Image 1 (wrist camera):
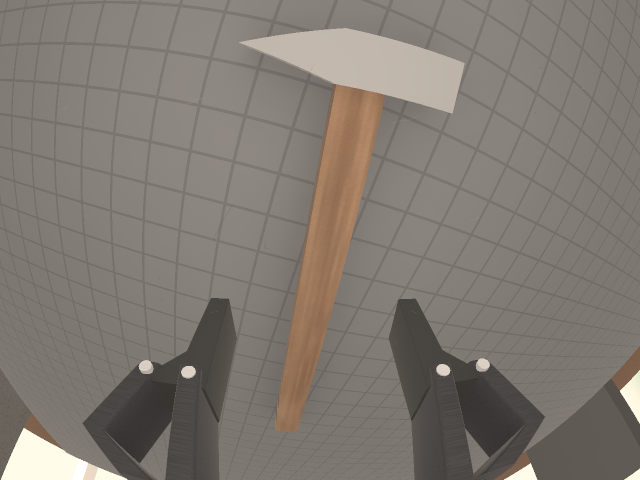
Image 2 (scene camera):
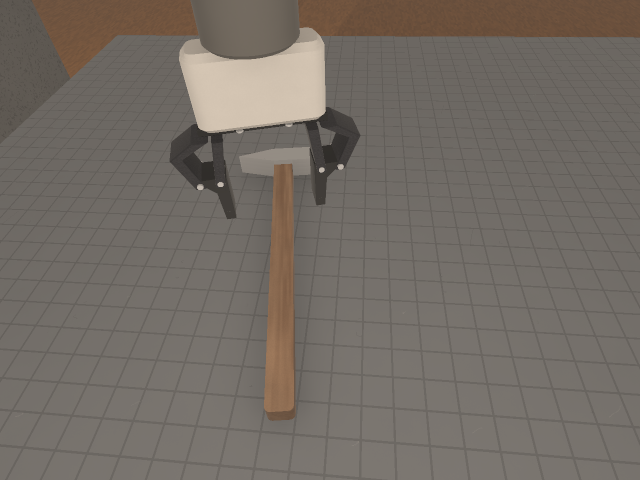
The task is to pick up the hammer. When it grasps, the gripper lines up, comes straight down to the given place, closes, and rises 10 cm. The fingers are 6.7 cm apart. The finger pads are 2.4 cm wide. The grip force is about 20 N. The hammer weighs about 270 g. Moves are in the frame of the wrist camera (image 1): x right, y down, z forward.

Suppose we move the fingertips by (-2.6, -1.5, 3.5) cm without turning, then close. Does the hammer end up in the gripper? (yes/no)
no

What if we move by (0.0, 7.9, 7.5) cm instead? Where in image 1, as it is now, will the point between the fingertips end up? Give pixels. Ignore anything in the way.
(316, 398)

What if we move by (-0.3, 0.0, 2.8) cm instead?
(309, 307)
